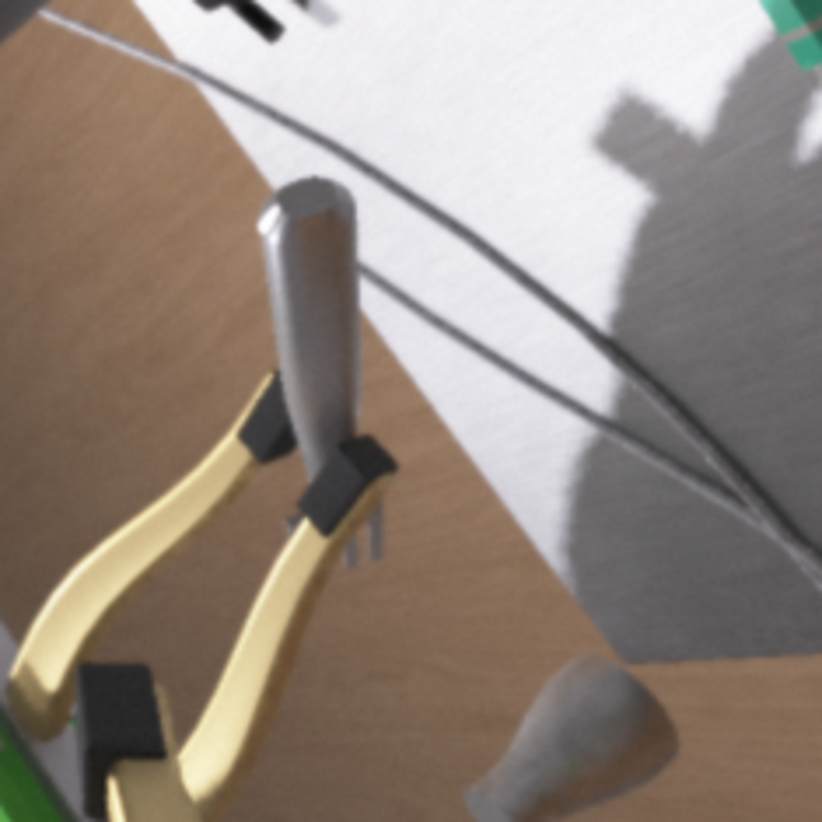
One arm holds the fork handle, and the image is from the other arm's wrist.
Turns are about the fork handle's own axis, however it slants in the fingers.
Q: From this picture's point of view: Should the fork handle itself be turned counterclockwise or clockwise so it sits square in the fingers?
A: Counterclockwise
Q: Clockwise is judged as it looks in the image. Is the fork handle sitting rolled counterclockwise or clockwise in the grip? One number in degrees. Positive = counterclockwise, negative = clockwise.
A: -21.6
